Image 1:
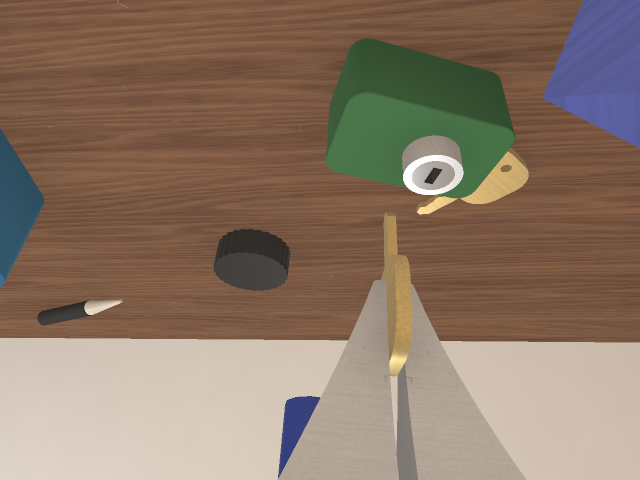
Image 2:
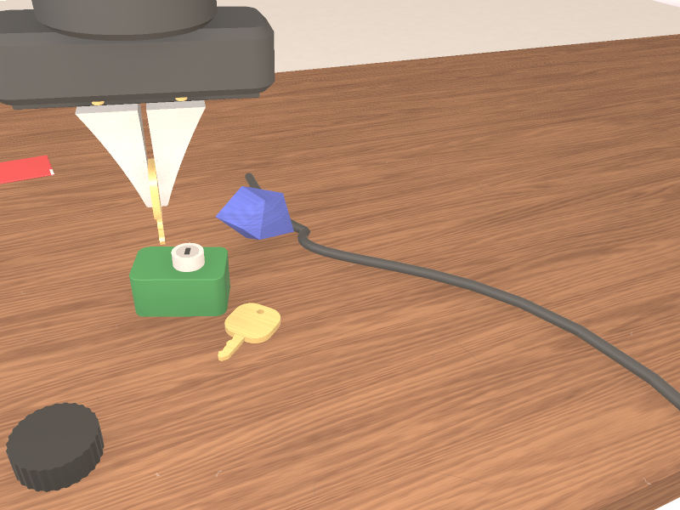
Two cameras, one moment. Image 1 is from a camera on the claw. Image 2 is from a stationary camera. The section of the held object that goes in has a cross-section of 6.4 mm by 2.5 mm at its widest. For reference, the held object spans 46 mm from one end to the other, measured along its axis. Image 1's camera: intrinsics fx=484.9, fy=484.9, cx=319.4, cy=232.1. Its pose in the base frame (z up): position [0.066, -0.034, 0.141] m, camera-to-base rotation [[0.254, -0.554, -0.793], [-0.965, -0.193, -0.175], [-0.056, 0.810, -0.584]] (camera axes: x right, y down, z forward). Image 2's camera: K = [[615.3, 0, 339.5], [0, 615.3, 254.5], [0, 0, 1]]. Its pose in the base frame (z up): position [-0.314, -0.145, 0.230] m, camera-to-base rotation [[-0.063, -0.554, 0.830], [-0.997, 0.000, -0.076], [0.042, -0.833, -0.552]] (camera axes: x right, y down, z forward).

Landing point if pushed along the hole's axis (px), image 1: (388,187)
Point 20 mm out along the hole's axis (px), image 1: (438,231)
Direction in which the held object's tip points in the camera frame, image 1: [0.06, -0.81, 0.58]
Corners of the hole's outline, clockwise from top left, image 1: (433,167), (442,169), (432,184), (423,182)
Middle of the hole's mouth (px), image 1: (433,176)
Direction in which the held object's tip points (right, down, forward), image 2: [-0.04, 0.83, 0.55]
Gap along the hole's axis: 11 mm
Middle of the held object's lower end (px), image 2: (162,243)
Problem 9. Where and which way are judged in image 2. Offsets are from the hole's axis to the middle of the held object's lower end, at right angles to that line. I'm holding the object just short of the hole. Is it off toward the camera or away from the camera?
It's off toward the camera.
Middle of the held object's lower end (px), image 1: (389,214)
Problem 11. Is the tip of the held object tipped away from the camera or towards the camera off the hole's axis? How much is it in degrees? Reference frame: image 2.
0.0 degrees
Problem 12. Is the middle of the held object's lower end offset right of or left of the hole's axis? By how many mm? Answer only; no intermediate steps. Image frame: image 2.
12 mm left
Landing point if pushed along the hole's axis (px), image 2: (165,260)
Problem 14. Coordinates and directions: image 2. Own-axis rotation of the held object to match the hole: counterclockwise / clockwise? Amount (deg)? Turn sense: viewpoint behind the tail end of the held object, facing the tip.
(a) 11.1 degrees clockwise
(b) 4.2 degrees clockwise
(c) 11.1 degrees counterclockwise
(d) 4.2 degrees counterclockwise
a
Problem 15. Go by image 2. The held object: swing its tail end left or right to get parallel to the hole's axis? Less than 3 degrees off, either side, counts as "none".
none
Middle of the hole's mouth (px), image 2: (187,251)
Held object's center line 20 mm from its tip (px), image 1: (391,274)
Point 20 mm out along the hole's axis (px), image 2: (183,219)
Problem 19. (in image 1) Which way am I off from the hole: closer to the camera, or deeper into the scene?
Deeper into the scene.
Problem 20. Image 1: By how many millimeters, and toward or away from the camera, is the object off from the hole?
3 mm away from the camera.
